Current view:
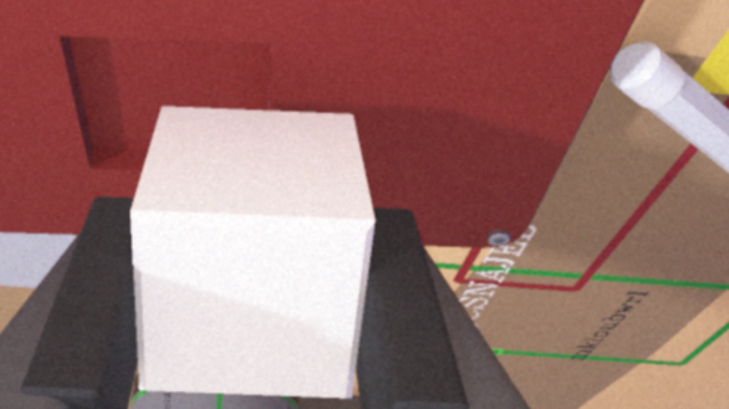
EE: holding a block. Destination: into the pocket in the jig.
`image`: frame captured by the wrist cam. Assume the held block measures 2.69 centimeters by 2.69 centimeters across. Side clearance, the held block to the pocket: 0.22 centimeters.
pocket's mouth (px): (172, 111)
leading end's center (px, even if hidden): (254, 188)
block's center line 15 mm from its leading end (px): (251, 246)
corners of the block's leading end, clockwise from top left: (169, 110), (344, 117), (330, 259), (172, 253)
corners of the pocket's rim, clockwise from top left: (59, 35), (271, 43), (265, 174), (89, 168)
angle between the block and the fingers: 0°
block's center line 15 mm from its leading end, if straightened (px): (251, 275)
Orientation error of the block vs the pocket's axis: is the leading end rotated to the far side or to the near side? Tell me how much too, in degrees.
far side, 22°
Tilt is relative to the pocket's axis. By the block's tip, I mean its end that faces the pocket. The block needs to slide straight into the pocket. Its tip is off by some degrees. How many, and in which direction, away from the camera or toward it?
22 degrees, away from the camera.
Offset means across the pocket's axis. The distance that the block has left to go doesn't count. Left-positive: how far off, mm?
-14 mm
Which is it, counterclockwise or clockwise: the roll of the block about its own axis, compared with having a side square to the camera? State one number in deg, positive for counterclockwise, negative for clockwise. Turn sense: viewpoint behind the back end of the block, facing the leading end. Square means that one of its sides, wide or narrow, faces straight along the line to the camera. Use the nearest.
0
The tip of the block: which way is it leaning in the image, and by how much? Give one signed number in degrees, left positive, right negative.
-2°
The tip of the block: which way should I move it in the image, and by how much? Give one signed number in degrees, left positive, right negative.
2°
